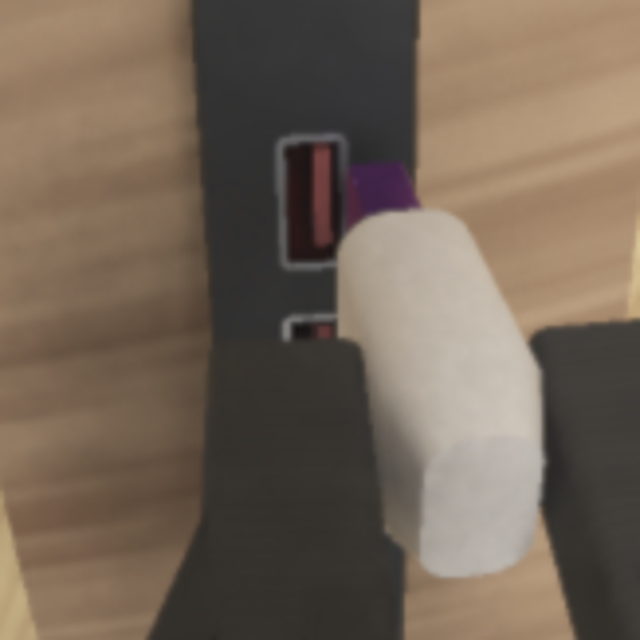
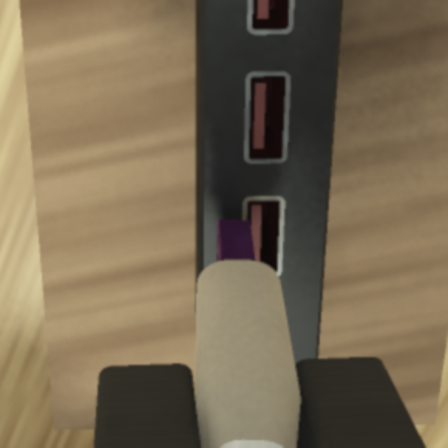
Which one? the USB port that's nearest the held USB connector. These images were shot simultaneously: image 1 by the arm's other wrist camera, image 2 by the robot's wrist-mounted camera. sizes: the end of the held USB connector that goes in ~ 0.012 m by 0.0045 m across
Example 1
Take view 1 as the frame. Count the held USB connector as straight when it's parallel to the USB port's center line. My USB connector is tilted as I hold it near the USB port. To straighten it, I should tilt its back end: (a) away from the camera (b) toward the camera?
a

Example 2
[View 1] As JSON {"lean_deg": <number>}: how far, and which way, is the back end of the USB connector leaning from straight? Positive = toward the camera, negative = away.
{"lean_deg": 2}

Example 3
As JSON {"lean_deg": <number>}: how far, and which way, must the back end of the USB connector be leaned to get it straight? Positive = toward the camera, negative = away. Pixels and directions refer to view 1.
{"lean_deg": -2}

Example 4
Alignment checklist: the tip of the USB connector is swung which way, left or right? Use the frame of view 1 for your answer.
left

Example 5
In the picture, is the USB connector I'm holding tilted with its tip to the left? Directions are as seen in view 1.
Yes

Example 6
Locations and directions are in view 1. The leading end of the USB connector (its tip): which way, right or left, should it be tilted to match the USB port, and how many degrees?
Right, 3°

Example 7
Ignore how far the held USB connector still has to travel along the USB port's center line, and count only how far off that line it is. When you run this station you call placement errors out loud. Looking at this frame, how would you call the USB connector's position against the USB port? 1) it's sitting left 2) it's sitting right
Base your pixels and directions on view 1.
2

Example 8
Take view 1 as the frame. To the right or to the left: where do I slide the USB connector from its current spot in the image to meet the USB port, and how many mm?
To the left, 4.7 mm
